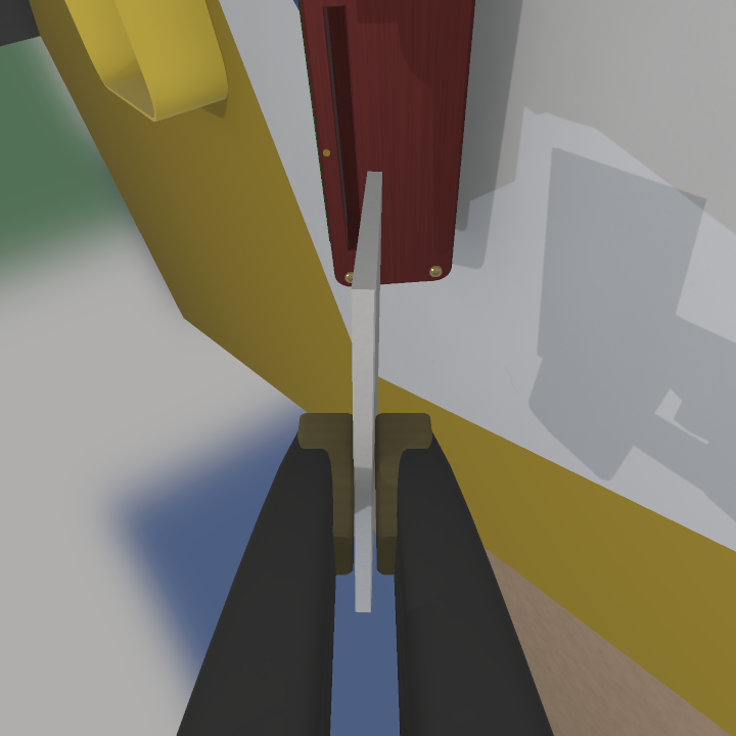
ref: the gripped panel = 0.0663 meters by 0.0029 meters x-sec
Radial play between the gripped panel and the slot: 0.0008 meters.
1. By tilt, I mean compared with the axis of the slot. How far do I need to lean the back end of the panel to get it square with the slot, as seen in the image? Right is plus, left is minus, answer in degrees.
4°

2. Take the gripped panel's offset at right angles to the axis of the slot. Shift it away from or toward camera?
Toward

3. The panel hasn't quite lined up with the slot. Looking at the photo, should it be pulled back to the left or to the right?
It should be pulled back to the left.

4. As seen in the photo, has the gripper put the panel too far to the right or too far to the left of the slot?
It has put it too far to the right.

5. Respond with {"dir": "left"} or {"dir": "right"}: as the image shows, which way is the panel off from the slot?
{"dir": "right"}

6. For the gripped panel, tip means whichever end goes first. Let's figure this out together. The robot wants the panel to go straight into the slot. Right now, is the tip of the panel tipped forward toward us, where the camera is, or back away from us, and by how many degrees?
Back away from us, 17 degrees.

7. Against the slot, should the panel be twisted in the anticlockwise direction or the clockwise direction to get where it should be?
anticlockwise
